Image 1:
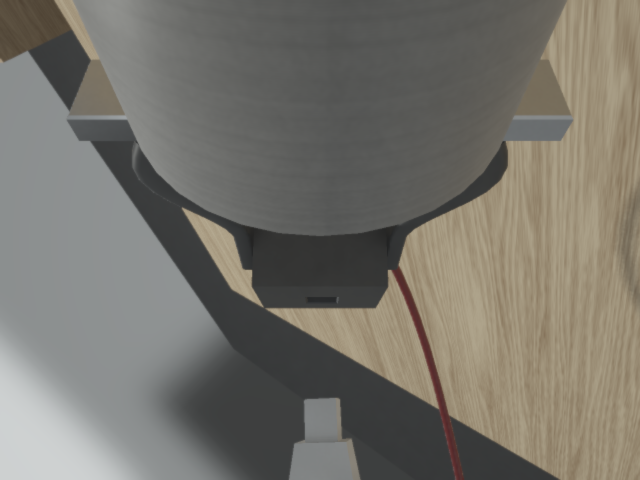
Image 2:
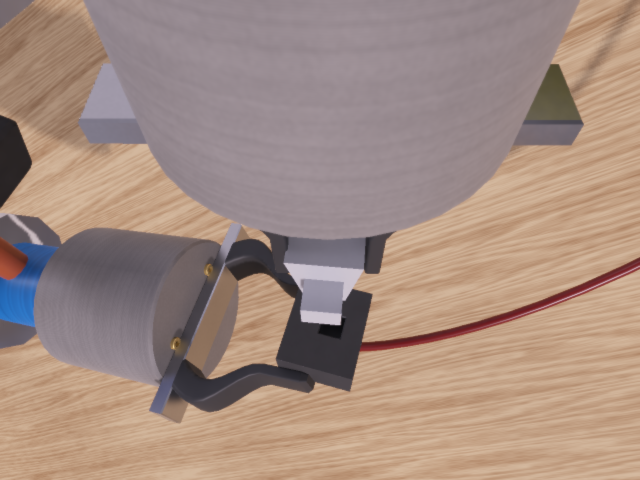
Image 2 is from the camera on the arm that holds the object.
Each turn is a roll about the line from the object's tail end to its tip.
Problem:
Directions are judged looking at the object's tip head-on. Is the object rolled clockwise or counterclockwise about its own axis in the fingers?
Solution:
counterclockwise
